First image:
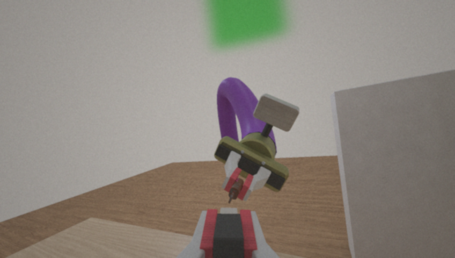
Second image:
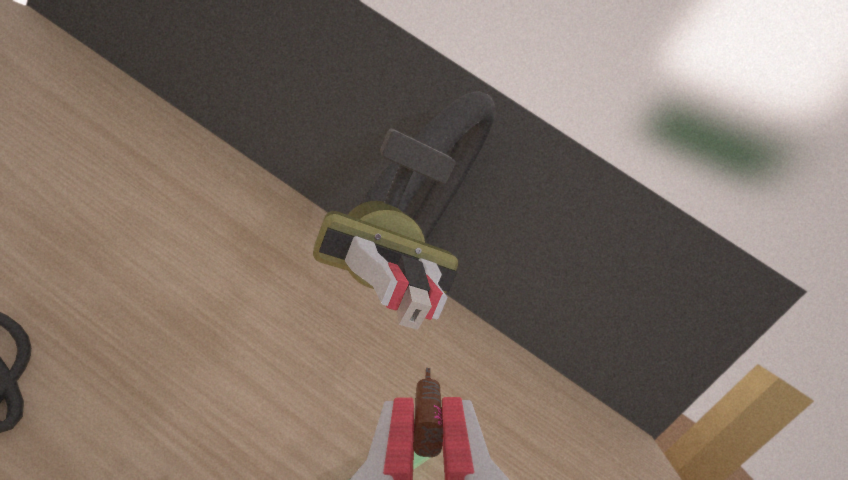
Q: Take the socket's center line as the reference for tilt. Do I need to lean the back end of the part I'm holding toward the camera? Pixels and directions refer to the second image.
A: No.
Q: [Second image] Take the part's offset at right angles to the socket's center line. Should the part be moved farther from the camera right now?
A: Yes
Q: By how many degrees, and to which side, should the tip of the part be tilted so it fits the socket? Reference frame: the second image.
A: 6° to the left
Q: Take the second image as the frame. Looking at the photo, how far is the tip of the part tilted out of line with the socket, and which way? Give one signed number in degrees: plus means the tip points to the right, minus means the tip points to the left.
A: 6°
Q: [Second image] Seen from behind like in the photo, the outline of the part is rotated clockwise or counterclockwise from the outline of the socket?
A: counterclockwise
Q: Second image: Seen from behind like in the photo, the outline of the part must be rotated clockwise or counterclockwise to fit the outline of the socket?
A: clockwise
